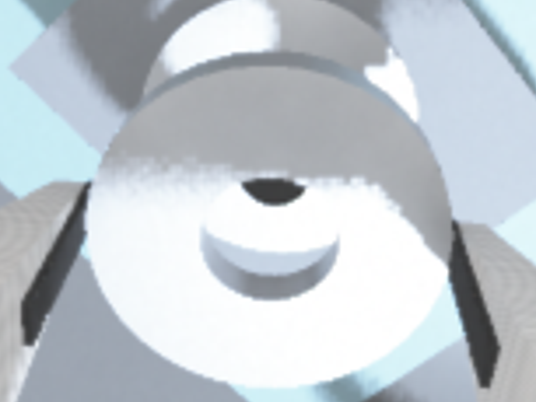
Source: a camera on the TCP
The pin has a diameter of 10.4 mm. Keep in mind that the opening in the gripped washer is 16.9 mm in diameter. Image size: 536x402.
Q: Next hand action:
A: It's lined up and straight, so push it straight on.
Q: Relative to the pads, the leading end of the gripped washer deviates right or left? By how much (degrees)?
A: 0.0 degrees
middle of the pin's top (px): [274, 174]
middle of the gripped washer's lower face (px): [272, 217]
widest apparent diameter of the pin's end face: 74 px
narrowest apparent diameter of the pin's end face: 67 px
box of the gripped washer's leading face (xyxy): [98, 49, 444, 357]
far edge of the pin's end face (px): [271, 207]
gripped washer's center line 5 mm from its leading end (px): [270, 236]
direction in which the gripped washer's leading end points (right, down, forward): [-0.01, -0.45, 0.89]
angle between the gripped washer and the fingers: 0.0 degrees
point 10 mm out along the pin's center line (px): [271, 206]
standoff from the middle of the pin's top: 13.1 mm
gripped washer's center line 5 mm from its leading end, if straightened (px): [270, 236]
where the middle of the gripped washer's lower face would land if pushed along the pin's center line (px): [276, 174]
